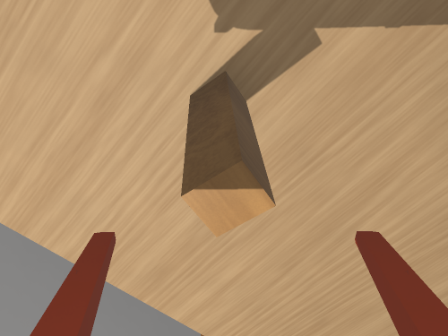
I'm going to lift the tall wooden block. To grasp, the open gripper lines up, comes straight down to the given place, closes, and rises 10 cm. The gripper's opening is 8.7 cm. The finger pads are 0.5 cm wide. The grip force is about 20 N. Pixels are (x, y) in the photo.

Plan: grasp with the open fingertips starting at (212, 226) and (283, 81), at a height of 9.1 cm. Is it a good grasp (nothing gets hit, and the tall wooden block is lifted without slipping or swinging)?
No
